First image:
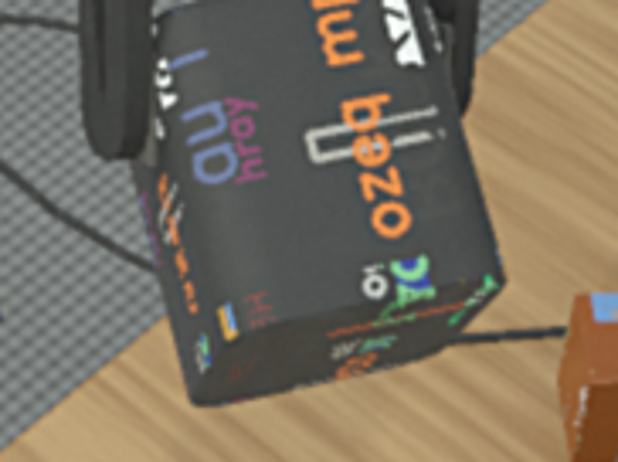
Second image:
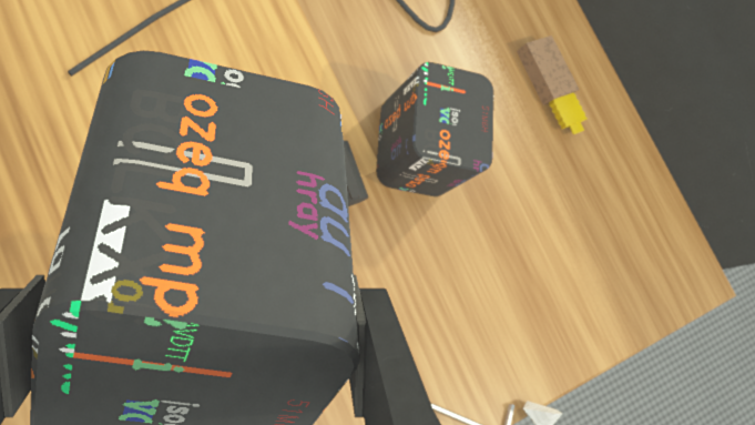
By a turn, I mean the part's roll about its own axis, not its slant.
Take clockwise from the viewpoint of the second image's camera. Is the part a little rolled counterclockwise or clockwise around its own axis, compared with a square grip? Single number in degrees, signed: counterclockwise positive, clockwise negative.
-16.5

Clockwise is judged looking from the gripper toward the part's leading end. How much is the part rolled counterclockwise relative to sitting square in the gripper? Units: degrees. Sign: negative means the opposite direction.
-16.5
